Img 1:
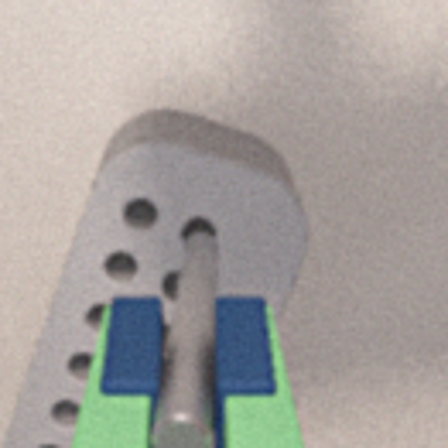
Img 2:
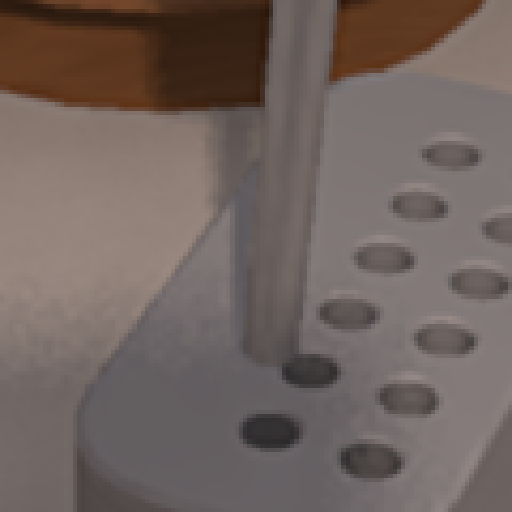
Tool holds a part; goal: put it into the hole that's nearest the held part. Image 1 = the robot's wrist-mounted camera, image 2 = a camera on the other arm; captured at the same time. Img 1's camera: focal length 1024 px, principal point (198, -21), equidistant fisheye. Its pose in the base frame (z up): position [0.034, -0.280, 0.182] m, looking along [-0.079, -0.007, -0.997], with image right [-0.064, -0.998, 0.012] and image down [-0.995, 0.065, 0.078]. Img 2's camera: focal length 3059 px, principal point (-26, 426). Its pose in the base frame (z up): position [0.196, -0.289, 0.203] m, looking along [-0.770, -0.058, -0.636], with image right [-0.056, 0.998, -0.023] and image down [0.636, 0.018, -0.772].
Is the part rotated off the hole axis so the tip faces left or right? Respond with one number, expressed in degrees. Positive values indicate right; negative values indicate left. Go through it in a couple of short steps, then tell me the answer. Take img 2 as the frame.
Tip at (269, 350)
30 mm back along its center line: (296, 85)
If it were straight, that would be at (283, 63)
The difference has a component of 14.0 px right
At about 12.3 px/mm, that's 14.0 / 12.3 = 1.1 mm
Its back end leans asin(1.1 / 30) = 2° that way, so its tip points left
Final answer: -2
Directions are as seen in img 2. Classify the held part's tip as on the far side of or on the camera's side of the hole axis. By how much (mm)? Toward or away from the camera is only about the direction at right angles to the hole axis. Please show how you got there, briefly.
Img 2: tip at (269, 350), hole at (270, 427)
Img 1: tip at (201, 247), hole at (198, 234)
Let g be the gap along the axis, d the offset away from img 2's camera, and s the offset to the right in img 2
s ≈ -0.4 mm
In img 2 it looks 6.8 mm out along the axis: 0.77 g + 0.64 d = 6.8
In img 1 it looks 2.0 mm out along the axis: 0.32 g + 0.95 d - 0.02 s = 2.0
Solving: g = 9.8 mm, d = -1.2 mm
Final answer: camera's side, 1.2 mm
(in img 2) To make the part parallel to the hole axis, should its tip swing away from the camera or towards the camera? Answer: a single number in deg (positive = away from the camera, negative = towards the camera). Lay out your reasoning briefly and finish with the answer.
Tip at (269, 350)
30 mm back along its center line: (296, 85)
If it were straight, that would be at (283, 63)
The difference has a component of 20.5 px towards the camera
At about 6.69 px/mm, that's 20.5 / 6.69 = 3.1 mm
Its back end leans asin(3.1 / 30) = 6° that way, so its tip points away from the camera
Final answer: -6
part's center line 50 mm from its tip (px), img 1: (189, 361)
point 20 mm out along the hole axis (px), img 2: (279, 249)
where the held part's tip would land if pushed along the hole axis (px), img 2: (265, 435)
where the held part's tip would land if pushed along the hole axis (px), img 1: (200, 227)
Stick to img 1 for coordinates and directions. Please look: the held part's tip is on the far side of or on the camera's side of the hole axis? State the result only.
camera's side
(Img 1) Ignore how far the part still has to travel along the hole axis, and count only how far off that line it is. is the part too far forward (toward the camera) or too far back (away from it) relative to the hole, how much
too far forward, 1.2 mm
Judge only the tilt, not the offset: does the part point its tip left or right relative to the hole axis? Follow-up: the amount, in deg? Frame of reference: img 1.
right, 2°
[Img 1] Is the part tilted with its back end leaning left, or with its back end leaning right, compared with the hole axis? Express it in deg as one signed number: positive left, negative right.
2
